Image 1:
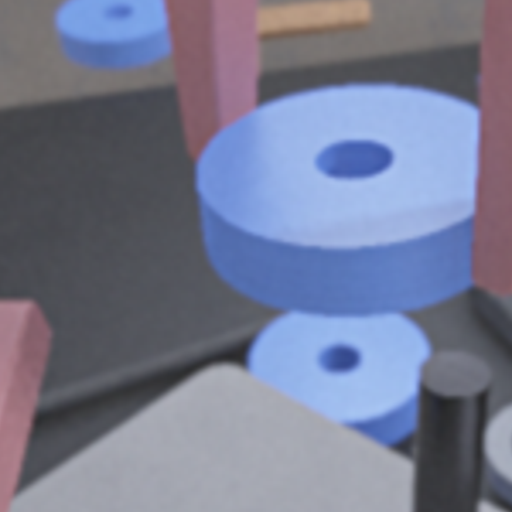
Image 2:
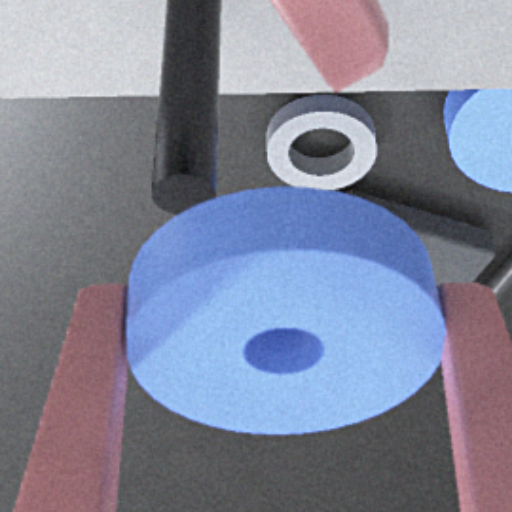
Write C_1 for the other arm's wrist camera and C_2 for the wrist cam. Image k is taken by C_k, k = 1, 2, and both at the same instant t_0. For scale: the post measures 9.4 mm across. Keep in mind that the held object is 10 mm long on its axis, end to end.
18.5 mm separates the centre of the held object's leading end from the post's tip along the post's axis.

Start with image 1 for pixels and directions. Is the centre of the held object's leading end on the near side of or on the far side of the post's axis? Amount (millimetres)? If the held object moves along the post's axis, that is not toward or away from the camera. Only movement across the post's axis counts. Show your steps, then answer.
Image 1: leading end at [359, 226], post at [454, 373]
Image 2: leading end at [278, 287], post at [183, 195]
Let g be the gap along the axis, d the offset away from image 1's camera, and s the offset to the right in image 1
s ≈ -12.9 mm
In image 1 it looks 17.1 mm out along the axis: 0.79 g + 0.61 d + 0.03 s = 17.1
In image 2 it looks 12.7 mm across the axis (right is positive): 0.66 d - 0.75 s = 12.7
Solving: g = 18.6 mm, d = 4.6 mm
Answer: far side, 4.6 mm
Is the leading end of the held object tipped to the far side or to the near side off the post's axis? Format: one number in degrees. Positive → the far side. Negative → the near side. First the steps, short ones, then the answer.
Leading end at [359, 226]
10 mm back along its center line: [354, 157]
If it were straight, that would be at [360, 157]
The difference has a component of 0.8 px to the near side
At about 4.0 px/mm, that's 0.8 / 4.0 = 0.2 mm
Its back end leans asin(0.2 / 10) = 1° that way, so its leading end points to the far side
Answer: 1
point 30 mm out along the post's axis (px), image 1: [467, 169]
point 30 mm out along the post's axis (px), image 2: [173, 380]
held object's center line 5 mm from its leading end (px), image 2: [280, 319]
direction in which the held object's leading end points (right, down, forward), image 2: [0.04, -0.71, 0.71]
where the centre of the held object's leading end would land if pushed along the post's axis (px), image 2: [275, 178]
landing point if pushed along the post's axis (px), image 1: [356, 346]
